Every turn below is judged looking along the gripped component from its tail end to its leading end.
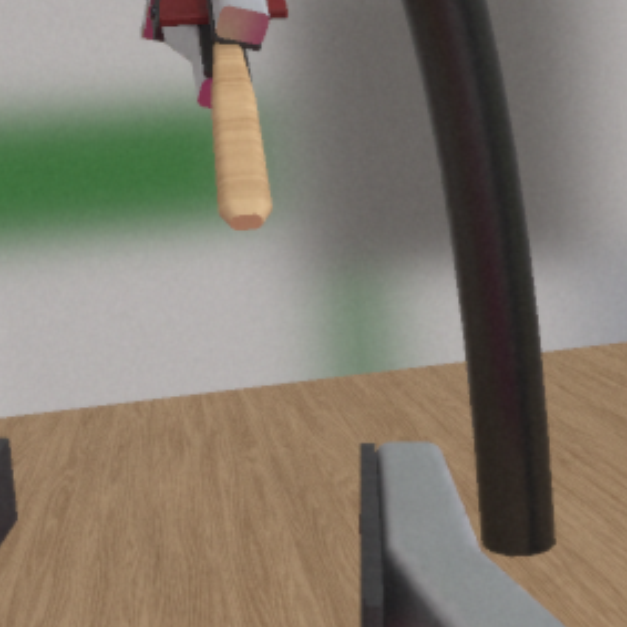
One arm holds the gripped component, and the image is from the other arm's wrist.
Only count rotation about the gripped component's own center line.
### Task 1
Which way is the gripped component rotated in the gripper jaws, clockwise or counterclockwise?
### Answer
Clockwise
